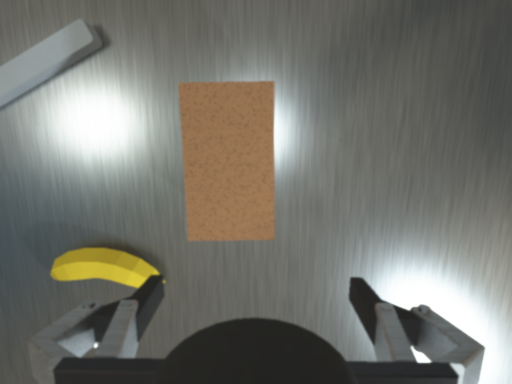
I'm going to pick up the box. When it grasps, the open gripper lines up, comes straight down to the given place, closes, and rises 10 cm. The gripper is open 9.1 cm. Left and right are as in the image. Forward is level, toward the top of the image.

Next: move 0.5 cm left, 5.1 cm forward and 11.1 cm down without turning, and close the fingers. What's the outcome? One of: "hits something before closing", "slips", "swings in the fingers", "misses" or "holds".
hits something before closing
